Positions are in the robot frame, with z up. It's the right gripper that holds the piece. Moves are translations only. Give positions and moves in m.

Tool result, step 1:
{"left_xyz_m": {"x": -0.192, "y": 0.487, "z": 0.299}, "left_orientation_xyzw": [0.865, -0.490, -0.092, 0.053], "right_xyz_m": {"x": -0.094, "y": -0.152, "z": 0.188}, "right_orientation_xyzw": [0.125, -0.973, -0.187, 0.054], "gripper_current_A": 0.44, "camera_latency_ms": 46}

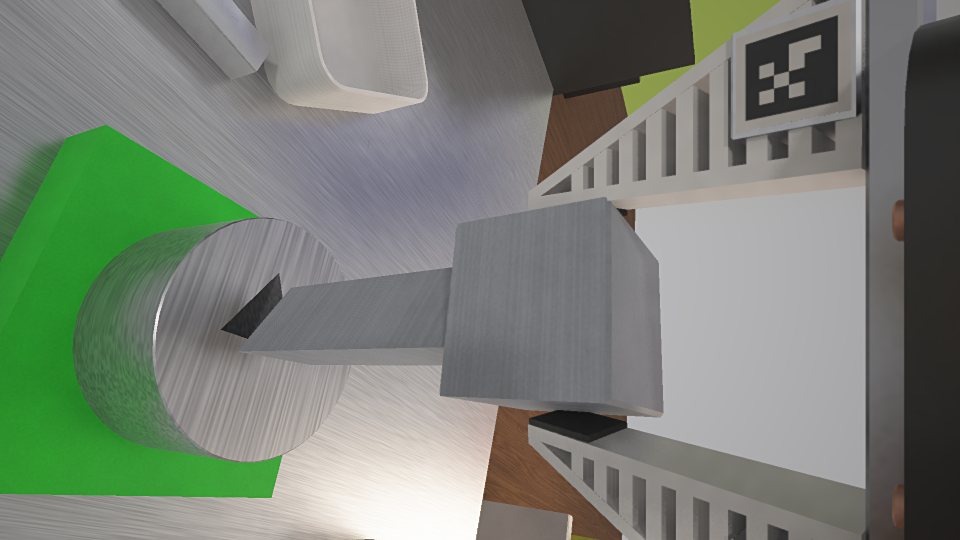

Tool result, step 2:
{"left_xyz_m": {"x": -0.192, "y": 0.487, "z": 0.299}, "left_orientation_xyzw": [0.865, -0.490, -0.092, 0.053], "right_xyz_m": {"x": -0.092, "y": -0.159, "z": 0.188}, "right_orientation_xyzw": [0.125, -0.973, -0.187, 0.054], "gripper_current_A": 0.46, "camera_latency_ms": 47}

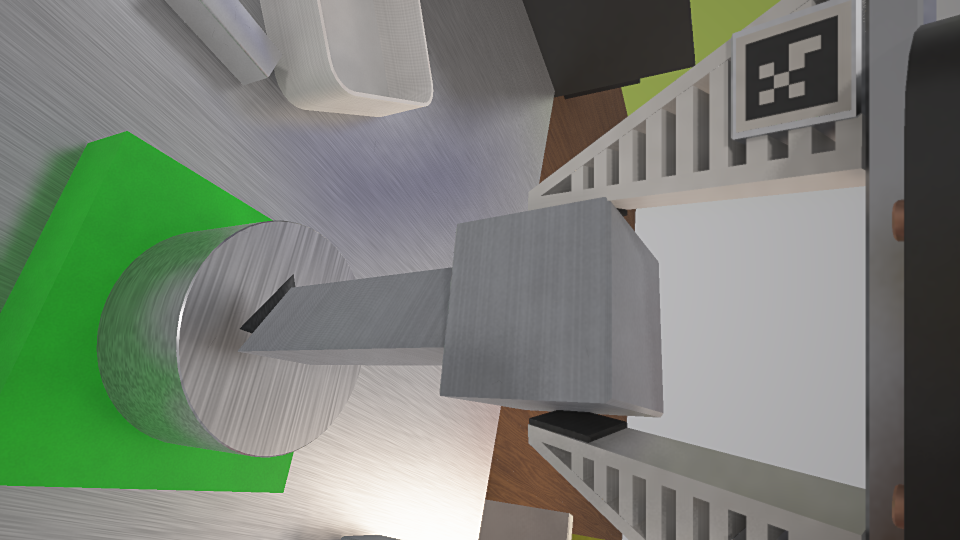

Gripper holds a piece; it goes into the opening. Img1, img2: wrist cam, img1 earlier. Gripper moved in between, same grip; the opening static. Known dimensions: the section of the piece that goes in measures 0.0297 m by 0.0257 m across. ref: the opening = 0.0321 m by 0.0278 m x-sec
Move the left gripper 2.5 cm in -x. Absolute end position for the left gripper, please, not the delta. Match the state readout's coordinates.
{"x": -0.217, "y": 0.487, "z": 0.299}
